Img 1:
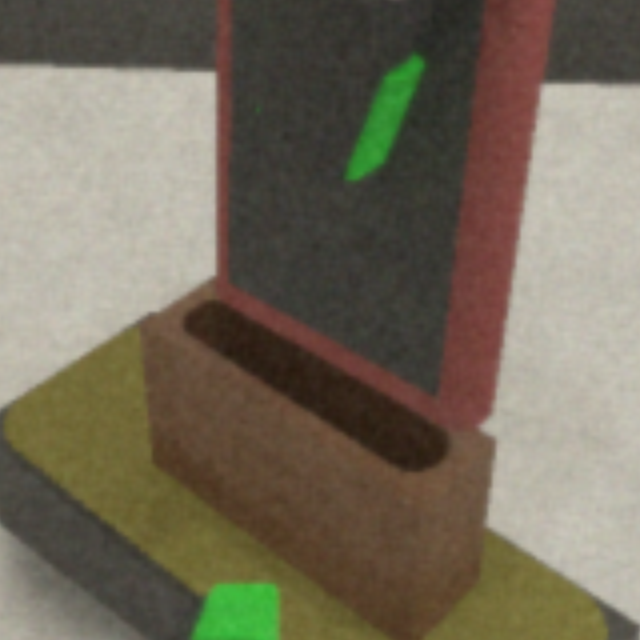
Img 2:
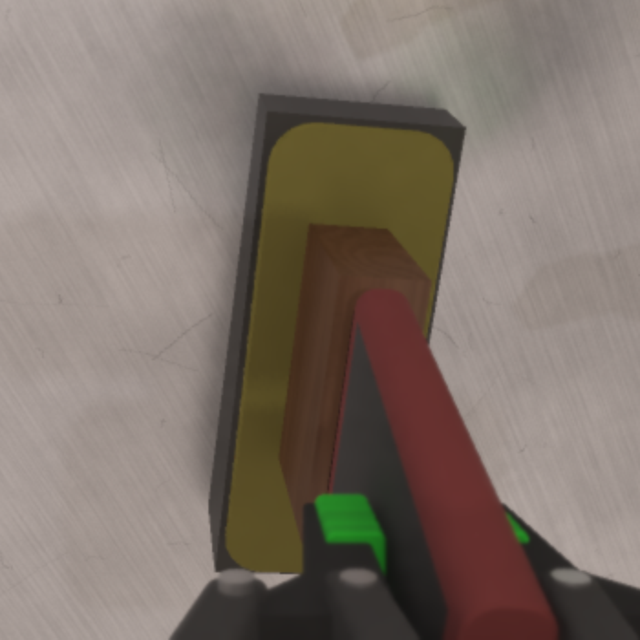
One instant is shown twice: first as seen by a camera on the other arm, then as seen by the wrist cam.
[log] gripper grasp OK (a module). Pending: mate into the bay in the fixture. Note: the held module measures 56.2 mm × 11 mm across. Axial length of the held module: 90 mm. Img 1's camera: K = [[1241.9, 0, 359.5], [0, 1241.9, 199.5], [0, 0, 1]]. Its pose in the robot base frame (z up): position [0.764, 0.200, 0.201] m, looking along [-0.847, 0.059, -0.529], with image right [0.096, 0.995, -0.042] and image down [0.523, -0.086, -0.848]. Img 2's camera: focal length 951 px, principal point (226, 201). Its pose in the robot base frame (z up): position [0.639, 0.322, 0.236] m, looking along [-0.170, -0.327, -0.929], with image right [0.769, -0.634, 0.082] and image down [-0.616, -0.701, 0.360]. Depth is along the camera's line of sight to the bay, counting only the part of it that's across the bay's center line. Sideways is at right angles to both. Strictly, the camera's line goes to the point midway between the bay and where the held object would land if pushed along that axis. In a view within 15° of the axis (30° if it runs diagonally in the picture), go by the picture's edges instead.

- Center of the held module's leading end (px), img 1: (346, 347)
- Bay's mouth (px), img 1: (309, 379)
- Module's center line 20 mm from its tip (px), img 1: (354, 247)
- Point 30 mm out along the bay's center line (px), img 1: (310, 241)
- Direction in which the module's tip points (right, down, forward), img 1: [-0.06, 0.86, 0.50]
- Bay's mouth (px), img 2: (364, 417)
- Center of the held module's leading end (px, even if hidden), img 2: (366, 412)
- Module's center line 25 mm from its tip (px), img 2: (385, 481)
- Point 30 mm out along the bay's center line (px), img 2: (400, 495)
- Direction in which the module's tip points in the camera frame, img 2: [0.00, -0.30, 0.96]
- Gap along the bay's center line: 9 mm
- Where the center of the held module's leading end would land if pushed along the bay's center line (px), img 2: (356, 392)
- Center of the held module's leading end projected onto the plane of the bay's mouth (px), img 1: (345, 387)
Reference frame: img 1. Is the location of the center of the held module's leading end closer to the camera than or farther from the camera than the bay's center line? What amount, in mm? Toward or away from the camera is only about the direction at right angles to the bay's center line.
2 mm closer
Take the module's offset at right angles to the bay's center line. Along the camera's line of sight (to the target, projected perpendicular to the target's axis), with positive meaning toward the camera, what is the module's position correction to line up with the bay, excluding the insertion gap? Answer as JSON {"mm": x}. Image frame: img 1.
{"mm": -2}
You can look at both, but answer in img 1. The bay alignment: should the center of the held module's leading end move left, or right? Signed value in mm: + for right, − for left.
-6
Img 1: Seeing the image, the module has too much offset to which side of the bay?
The right
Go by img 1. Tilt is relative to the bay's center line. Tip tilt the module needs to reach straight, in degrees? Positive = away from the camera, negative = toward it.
+5.0°
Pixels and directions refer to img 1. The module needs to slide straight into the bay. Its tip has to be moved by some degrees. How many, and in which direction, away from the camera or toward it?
5.0 degrees, away from the camera.
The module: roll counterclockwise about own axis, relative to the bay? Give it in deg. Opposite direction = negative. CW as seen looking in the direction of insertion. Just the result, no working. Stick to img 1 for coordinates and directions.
+0.4
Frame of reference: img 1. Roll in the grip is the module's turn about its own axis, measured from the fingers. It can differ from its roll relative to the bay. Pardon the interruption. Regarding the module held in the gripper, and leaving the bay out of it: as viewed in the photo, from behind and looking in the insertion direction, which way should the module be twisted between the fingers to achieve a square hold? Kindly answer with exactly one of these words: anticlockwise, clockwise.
anticlockwise
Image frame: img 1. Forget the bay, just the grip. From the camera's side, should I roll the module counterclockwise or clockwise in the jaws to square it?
counterclockwise
